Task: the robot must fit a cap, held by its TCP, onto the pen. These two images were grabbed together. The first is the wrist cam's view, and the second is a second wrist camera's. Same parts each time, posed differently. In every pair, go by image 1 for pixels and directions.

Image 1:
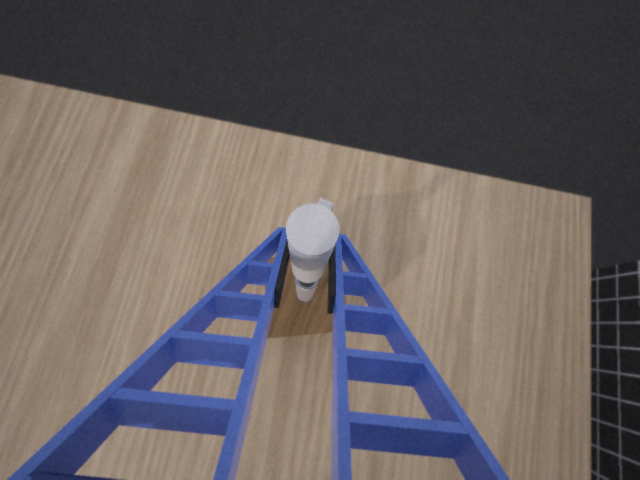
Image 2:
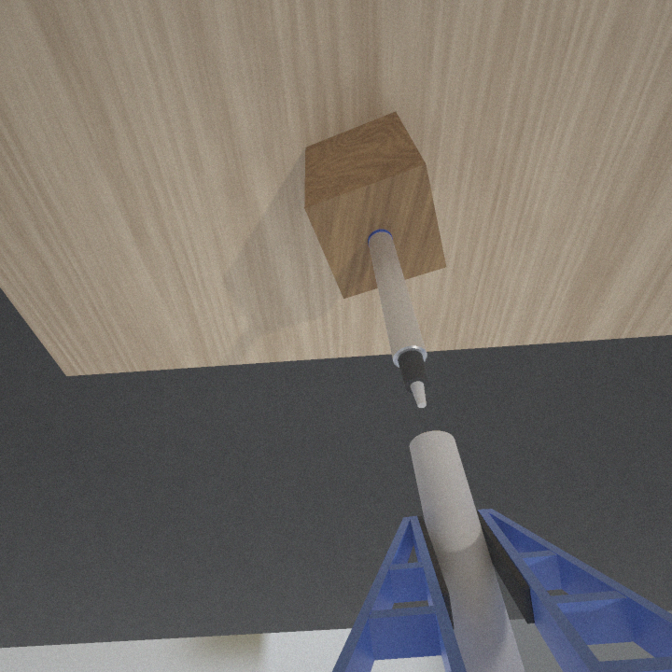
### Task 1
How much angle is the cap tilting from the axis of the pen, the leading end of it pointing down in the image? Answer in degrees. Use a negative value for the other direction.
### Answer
0
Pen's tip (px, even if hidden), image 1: (307, 272)

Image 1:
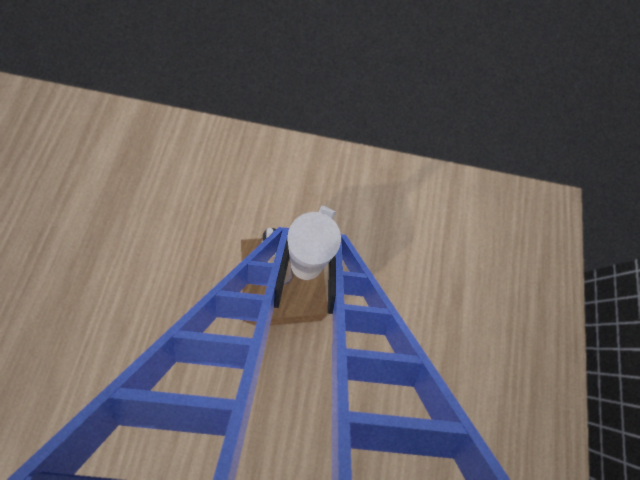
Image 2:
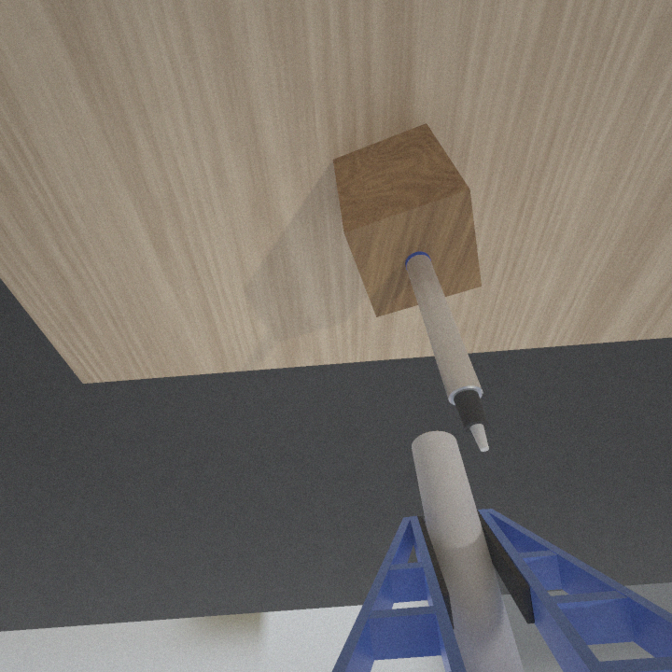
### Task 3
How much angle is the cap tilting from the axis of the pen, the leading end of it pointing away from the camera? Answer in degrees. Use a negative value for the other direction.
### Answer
+6
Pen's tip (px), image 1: (269, 230)

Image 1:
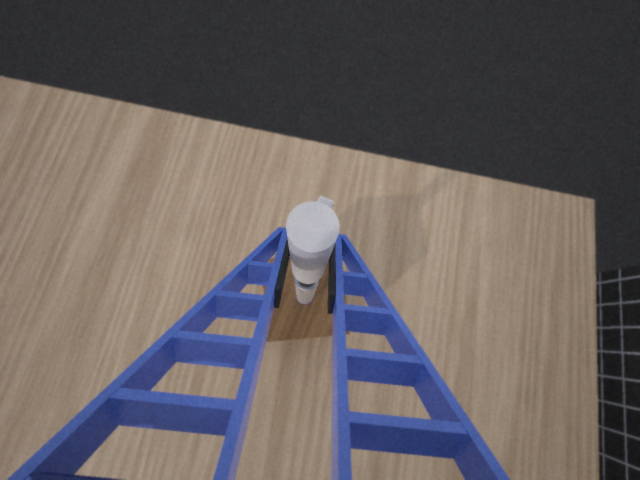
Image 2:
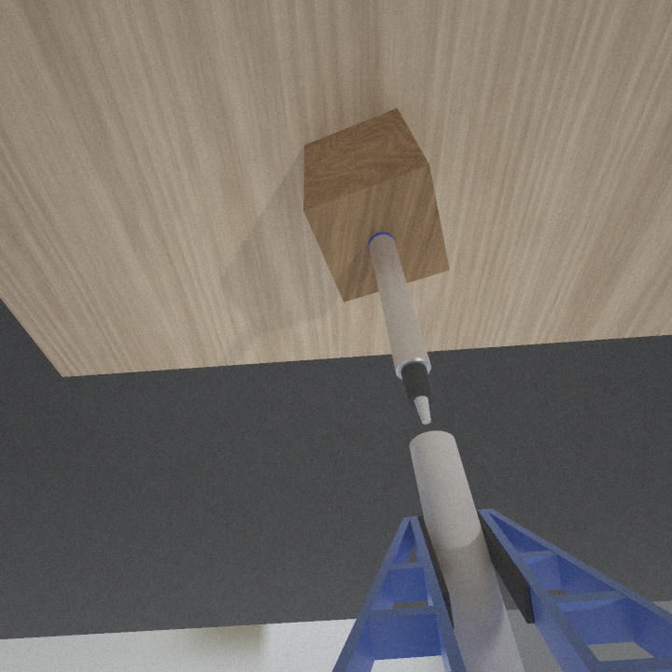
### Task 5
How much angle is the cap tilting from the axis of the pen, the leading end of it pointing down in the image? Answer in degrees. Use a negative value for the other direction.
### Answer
0
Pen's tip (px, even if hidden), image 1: (307, 270)
